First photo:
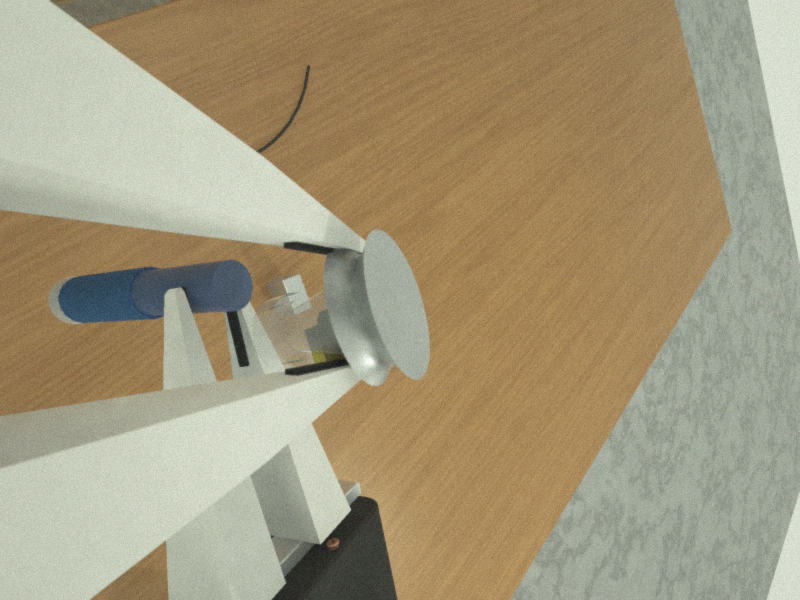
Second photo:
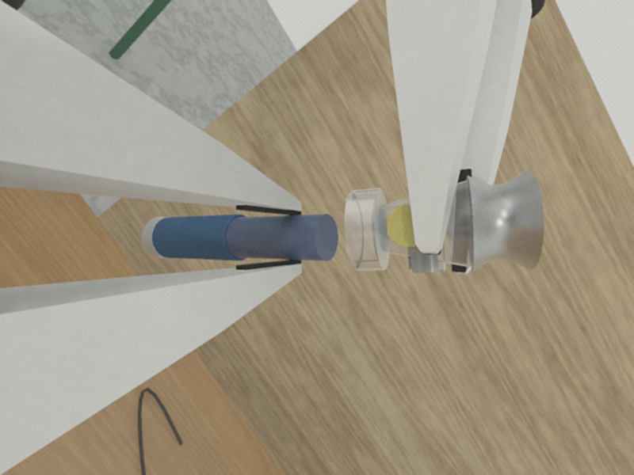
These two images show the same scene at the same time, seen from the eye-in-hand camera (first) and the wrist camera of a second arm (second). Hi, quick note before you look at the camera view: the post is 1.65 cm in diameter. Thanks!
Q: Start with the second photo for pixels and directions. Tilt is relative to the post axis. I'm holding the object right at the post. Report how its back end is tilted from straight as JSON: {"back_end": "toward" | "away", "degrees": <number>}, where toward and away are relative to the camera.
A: {"back_end": "away", "degrees": 10.5}
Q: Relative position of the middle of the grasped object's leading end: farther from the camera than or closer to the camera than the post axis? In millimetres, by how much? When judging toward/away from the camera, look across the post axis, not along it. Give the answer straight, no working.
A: Closer, 16 mm
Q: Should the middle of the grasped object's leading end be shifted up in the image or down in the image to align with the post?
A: Down
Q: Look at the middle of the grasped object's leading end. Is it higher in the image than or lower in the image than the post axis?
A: Higher
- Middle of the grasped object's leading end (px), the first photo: (282,334)
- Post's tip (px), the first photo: (233,285)
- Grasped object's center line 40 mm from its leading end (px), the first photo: (388,307)
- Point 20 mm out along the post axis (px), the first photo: (281,280)
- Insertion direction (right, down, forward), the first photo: [-0.88, 0.05, 0.47]
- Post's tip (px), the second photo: (327,237)
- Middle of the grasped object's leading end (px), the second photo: (354,230)
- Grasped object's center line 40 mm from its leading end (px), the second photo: (510,221)
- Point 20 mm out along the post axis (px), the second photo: (381,237)
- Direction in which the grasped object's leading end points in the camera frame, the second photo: [-0.94, 0.05, 0.35]
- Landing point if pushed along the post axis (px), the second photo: (301,231)
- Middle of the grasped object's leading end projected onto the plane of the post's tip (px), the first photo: (239,335)
